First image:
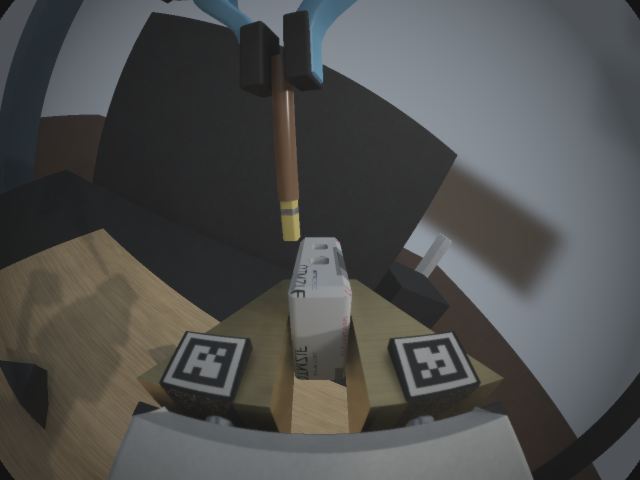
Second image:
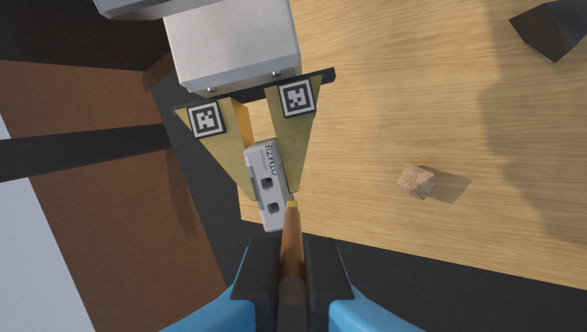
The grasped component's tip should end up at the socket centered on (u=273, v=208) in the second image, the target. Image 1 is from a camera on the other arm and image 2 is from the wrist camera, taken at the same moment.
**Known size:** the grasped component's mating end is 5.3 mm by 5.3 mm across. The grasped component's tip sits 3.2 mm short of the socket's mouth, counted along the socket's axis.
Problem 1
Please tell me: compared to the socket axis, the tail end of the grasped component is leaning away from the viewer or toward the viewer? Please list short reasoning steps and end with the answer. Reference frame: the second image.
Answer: Tip at (292, 205)
50 mm back along its center line: (292, 257)
If it were straight, that would be at (287, 265)
The difference has a component of 8.1 px toward the viewer
At about 2.88 px/mm, that's 8.1 / 2.88 = 2.8 mm
Its tail end leans asin(2.8 / 50) = 3° that way, so its tip points away from the viewer
=> Toward
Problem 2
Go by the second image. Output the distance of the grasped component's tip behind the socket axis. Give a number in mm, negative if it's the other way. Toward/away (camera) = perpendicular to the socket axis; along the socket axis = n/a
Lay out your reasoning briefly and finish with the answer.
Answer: The second image: tip at (292, 205), socket at (273, 208)
The first image: tip at (291, 238), socket at (319, 246)
Let g be the gap along the axis, d the offset away from the second image's camera, and s the offset to the right in the second image
s ≈ 9.2 mm
In the second image it looks -3.6 mm out along the axis: 0.39 g + 0.92 d - 0.08 s = -3.6
In the first image it looks 2.9 mm out along the axis: 0.94 g + 0.3 d + 0.13 s = 2.9
Solving: g = 3.2 mm, d = -4.5 mm
=> -4.5
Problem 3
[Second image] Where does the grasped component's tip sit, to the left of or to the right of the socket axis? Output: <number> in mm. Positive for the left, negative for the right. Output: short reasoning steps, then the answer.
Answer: Tip at (292, 205), socket at (273, 208)
Gap along the axis ≈ 3.2 mm
Pushed straight in, it lands at (292, 203)
Its miss has a component of 17.7 px to the right
Scale that way ≈ 1.92 px/mm
Offset = 17.7 / 1.92 = 9.2 mm
=> -9.2
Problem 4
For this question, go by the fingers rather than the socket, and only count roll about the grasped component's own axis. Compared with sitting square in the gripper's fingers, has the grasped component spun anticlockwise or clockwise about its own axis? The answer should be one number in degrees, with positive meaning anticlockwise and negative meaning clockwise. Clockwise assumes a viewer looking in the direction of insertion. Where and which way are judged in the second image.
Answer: 0
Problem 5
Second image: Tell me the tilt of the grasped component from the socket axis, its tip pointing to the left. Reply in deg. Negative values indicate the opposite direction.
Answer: 1
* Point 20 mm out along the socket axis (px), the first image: (319, 192)
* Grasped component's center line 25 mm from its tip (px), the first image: (286, 169)
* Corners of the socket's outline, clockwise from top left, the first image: (312, 244), (327, 244), (328, 249), (311, 249)
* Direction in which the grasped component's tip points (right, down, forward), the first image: [0.04, 0.94, 0.34]
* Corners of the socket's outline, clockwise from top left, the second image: (266, 204), (277, 201), (280, 212), (269, 214)
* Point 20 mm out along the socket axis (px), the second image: (268, 225)
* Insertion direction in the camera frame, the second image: [0.03, -0.22, 0.98]
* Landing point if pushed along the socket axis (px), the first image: (292, 247)
